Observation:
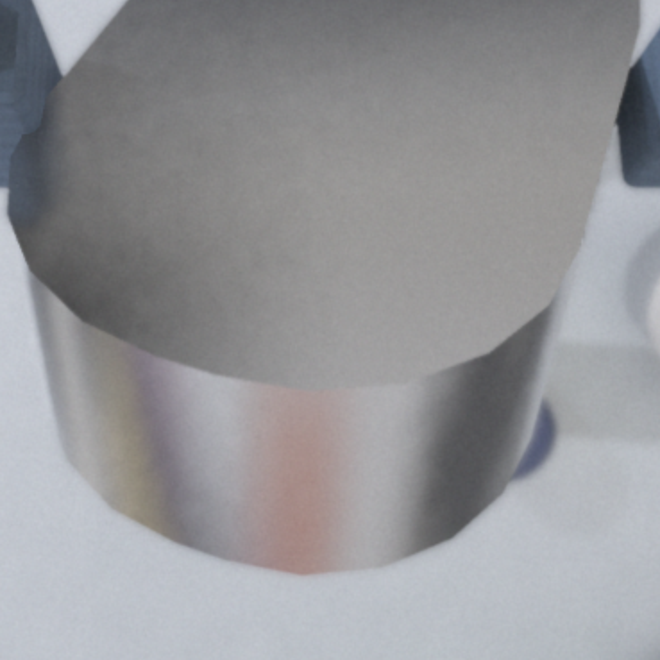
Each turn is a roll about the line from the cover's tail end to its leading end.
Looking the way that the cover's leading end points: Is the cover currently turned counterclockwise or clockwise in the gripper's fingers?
Clockwise

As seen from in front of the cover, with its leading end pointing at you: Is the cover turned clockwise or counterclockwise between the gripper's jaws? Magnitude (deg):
Counterclockwise, 21.2°

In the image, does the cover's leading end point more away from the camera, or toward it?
Away

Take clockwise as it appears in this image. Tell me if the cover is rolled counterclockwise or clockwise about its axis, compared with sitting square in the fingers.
Clockwise
